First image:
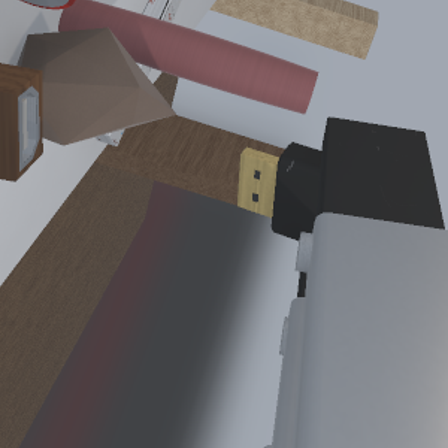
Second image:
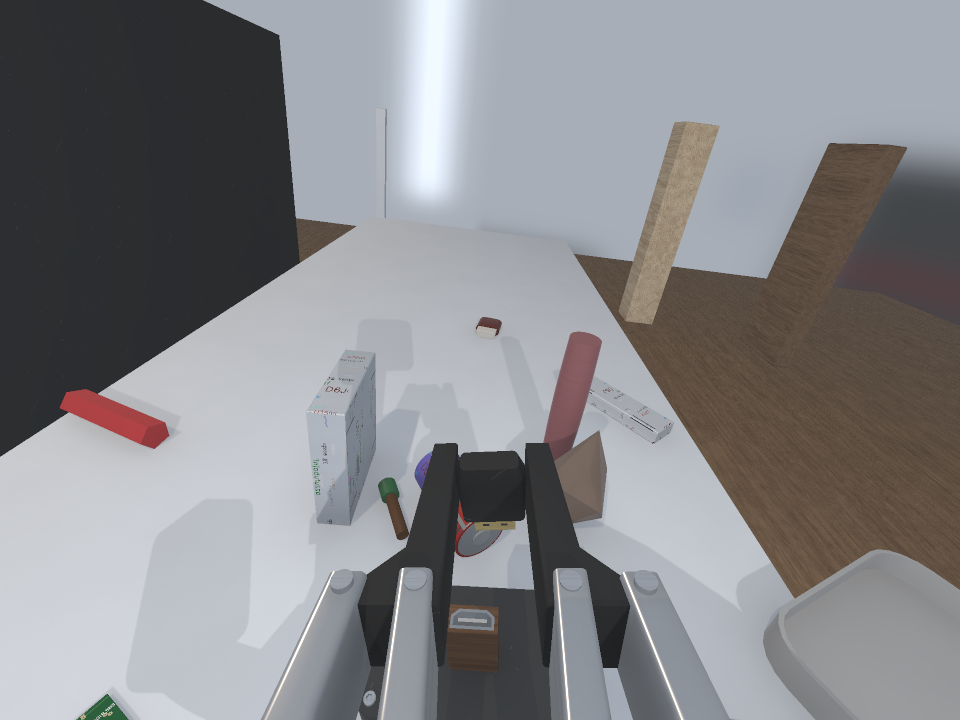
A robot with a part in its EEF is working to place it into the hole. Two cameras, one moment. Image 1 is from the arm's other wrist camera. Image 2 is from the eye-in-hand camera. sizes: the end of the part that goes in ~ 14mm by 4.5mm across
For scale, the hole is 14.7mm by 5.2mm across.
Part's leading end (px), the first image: [243, 174]
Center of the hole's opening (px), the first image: [29, 125]
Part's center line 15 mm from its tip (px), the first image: [306, 195]
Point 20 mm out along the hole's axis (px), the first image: [128, 143]
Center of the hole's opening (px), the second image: [472, 619]
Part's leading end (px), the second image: [495, 524]
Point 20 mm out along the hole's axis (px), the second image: [470, 586]
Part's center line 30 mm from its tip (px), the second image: [490, 478]
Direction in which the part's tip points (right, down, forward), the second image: [0.07, 0.74, 0.67]
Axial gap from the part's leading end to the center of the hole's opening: 42 mm
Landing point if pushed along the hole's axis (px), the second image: [496, 597]
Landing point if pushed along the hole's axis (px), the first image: [52, 139]
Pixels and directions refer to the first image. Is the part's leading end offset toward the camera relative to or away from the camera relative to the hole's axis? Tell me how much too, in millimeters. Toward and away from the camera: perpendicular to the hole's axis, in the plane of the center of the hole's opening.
Away, 13 mm
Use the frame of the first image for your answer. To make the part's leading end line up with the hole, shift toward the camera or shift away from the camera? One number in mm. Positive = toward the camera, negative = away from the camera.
13
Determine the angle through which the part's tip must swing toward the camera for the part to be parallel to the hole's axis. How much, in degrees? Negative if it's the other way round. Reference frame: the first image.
13
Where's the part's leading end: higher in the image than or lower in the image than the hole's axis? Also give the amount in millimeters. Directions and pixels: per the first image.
Lower, 2 mm
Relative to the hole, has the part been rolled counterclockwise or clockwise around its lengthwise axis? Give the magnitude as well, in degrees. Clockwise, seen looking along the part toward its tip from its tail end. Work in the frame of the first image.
Counterclockwise, 3 degrees
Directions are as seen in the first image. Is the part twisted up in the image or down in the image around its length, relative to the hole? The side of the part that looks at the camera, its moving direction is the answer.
Down
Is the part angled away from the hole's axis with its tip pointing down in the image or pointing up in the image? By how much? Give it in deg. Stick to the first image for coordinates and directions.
Up, 7 degrees
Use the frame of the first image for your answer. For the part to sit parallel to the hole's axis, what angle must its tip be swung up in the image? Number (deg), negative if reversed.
-7
